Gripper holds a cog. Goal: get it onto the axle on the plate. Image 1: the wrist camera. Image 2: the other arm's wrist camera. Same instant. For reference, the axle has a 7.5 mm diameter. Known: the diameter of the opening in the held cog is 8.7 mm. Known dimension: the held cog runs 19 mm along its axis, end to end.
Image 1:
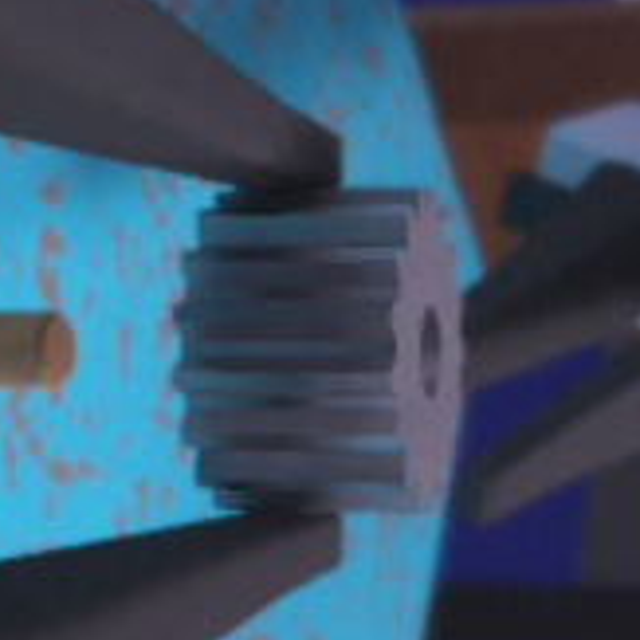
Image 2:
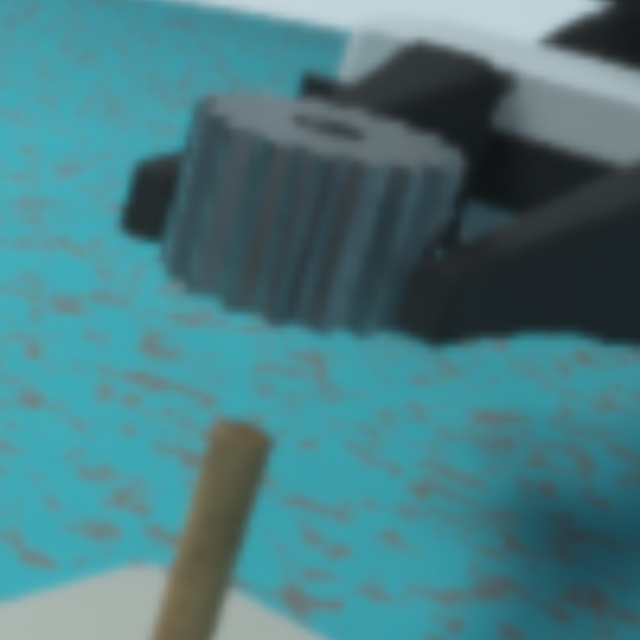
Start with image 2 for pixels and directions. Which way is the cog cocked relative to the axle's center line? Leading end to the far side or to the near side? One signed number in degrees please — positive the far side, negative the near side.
3

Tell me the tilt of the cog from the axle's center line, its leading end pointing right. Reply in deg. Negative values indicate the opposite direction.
1
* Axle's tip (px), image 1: [61, 349]
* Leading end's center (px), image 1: [232, 350]
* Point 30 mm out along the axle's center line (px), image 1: [359, 348]
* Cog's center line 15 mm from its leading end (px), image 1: [388, 350]
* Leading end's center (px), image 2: [285, 288]
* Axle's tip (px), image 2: [244, 429]
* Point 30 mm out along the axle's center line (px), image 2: [317, 183]
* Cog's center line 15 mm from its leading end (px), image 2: [320, 162]
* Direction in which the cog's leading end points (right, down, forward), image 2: [-0.18, 0.90, 0.40]
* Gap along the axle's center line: 17.5 mm
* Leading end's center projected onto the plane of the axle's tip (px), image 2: [243, 428]
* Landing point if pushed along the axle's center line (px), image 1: [61, 350]

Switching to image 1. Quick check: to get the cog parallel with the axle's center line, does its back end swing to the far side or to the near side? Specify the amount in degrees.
Near side, 3°

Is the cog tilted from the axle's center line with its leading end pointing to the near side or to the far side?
Near side
